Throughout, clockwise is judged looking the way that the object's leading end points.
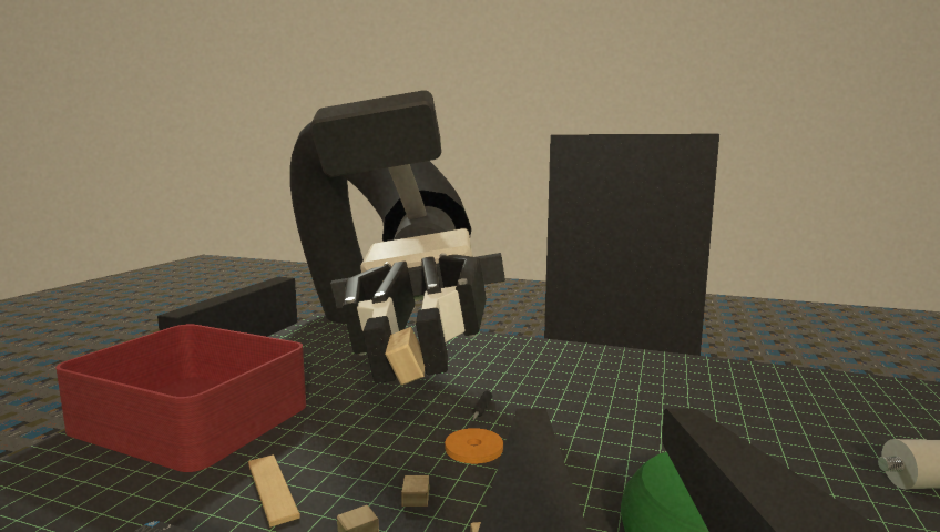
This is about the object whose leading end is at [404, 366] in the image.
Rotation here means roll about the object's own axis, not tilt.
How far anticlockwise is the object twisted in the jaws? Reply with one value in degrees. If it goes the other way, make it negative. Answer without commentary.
-13

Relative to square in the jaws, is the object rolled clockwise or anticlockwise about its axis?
clockwise
